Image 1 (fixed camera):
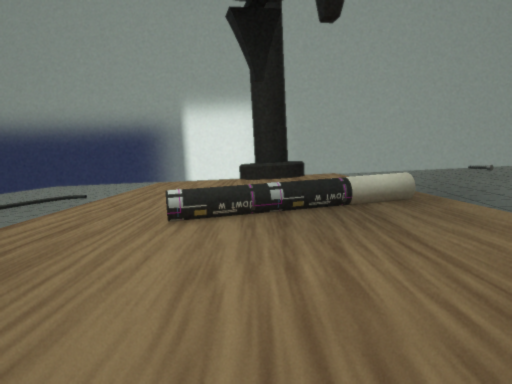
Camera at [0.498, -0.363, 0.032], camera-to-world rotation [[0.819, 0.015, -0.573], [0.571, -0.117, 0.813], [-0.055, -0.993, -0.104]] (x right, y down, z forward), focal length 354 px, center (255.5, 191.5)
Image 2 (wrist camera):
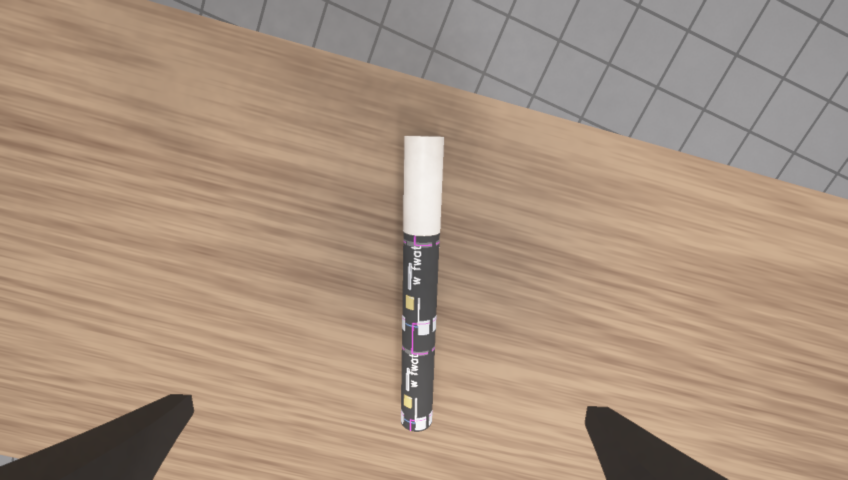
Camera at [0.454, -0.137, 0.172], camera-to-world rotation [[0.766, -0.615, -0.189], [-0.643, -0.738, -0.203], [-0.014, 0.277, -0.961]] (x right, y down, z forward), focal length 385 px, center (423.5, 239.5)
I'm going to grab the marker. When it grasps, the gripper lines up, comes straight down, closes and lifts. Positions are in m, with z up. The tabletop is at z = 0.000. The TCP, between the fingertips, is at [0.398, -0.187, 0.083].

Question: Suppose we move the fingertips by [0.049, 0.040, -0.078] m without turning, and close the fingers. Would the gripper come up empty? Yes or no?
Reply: No

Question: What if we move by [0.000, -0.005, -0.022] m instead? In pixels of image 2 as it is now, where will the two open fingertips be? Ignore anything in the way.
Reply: [243, 368] and [568, 377]

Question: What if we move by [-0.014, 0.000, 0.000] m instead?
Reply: [160, 429] and [543, 440]

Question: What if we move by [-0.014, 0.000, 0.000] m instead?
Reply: [159, 430] and [542, 441]

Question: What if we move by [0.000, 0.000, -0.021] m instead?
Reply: [231, 358] and [560, 368]

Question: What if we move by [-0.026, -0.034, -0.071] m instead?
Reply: [297, 376] and [521, 382]

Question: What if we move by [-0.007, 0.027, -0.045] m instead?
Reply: [196, 285] and [484, 293]
